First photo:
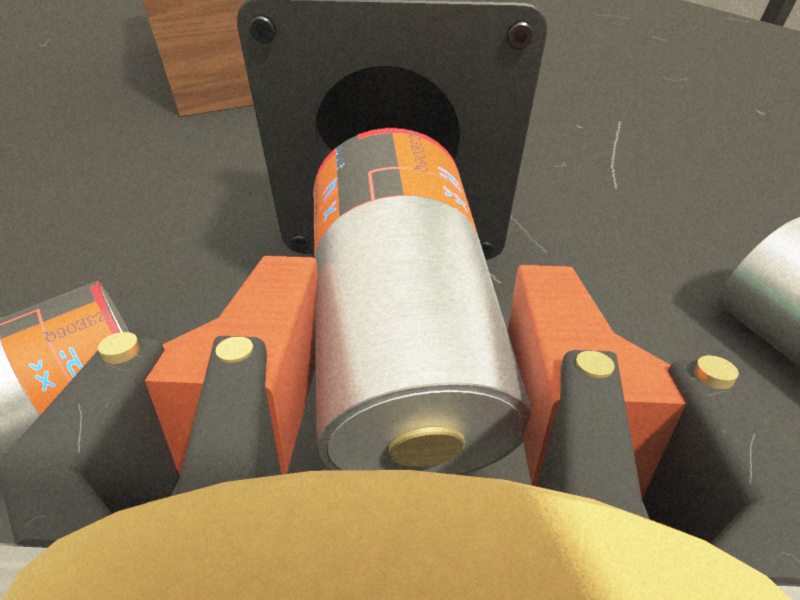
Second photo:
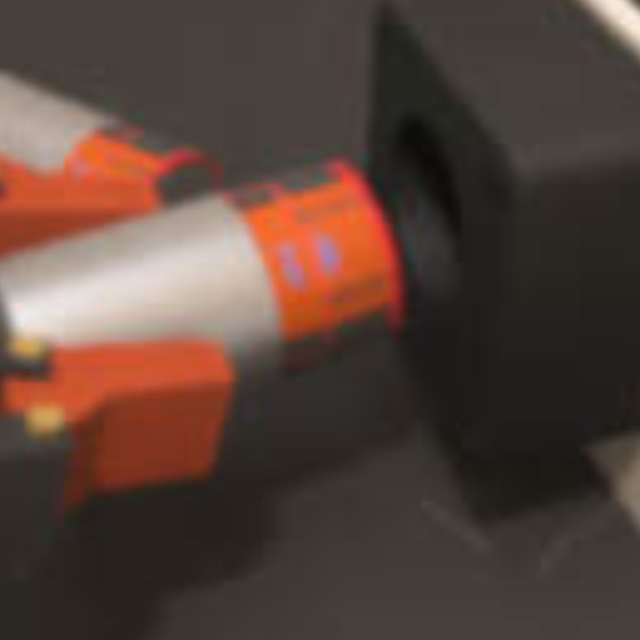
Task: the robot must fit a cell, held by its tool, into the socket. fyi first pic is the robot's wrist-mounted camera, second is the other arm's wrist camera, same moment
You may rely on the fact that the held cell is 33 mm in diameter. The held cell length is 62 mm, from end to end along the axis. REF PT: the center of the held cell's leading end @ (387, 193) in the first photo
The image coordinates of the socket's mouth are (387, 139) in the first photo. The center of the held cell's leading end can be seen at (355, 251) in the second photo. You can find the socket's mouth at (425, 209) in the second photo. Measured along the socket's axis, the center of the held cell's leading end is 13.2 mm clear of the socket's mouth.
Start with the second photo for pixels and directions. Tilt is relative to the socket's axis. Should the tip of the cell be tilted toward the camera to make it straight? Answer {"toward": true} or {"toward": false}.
{"toward": true}
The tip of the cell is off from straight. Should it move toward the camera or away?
toward
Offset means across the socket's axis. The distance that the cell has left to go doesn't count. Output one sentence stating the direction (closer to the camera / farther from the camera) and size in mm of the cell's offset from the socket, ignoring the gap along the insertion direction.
The cell is 2.9 mm farther from the camera.
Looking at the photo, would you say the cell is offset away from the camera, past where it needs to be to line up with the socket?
Yes
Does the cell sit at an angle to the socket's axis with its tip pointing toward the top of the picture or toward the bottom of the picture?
up
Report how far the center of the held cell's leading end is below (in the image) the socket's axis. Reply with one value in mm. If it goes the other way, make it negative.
+5.1
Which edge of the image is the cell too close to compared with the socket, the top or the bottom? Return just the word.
bottom
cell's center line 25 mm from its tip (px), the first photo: (399, 272)
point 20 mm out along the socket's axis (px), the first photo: (381, 189)
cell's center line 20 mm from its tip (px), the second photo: (250, 286)
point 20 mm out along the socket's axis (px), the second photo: (317, 228)
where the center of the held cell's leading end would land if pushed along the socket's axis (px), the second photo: (424, 238)
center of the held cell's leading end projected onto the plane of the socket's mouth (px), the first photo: (390, 161)
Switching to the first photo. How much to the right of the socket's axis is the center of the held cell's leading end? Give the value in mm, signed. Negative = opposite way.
+1.5
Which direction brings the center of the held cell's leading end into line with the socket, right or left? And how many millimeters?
left, 1.5 mm
